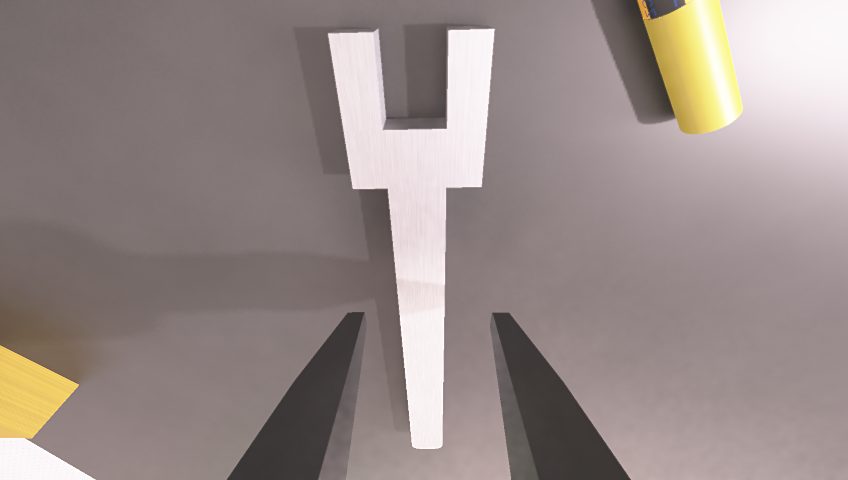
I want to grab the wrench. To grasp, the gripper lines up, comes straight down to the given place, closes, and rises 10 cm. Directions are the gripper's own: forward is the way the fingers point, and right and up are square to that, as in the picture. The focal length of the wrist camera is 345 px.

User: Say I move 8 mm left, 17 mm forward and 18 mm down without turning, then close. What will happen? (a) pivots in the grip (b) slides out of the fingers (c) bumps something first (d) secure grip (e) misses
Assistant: d

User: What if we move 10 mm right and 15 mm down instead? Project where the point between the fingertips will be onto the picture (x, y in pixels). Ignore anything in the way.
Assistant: [450, 341]

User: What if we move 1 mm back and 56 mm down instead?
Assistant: [428, 393]

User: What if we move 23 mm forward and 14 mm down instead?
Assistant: [428, 301]

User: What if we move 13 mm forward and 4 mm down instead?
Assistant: [428, 303]
